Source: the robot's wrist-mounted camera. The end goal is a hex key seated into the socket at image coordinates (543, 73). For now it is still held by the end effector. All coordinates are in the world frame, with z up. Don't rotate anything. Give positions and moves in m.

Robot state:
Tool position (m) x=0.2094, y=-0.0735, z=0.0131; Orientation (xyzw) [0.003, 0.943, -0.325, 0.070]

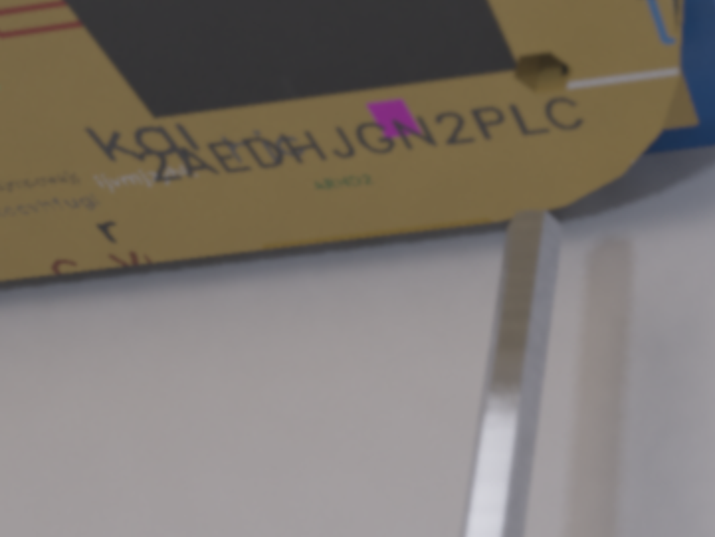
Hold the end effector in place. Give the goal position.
x=0.2094, y=-0.0735, z=0.0131
